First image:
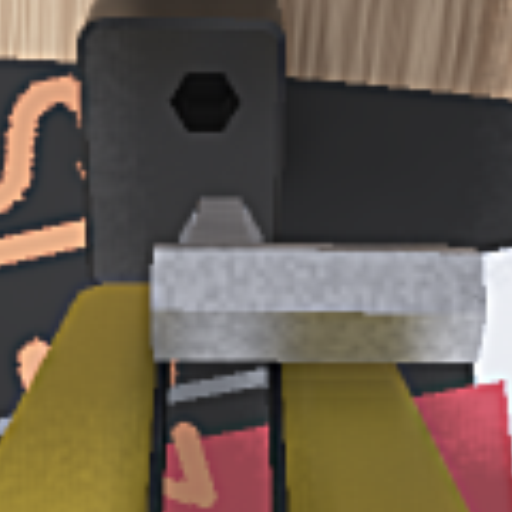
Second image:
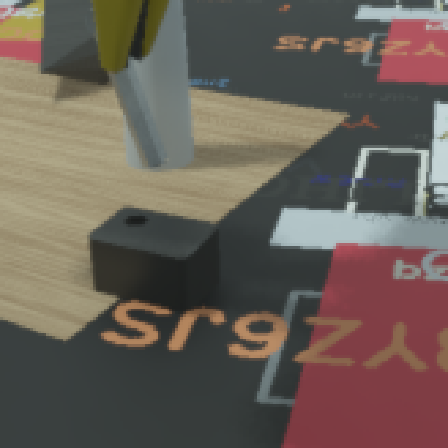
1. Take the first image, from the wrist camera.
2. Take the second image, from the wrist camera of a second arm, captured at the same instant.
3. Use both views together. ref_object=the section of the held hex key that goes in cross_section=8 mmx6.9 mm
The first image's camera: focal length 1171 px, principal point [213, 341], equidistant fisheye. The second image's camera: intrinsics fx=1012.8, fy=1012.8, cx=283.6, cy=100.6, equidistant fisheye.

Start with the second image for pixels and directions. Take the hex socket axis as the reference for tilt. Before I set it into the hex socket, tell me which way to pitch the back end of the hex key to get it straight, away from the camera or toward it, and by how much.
Toward the camera by 10°
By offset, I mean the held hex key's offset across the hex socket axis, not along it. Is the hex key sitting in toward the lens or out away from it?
in
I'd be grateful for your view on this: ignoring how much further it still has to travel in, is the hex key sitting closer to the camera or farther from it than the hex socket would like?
closer
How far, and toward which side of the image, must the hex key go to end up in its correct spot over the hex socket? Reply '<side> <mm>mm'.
left 7.4mm
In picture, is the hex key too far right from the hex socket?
Yes
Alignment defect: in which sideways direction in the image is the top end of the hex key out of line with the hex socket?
Left
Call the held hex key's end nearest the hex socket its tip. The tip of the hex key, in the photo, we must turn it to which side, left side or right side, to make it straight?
left
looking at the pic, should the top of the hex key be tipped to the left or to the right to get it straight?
right
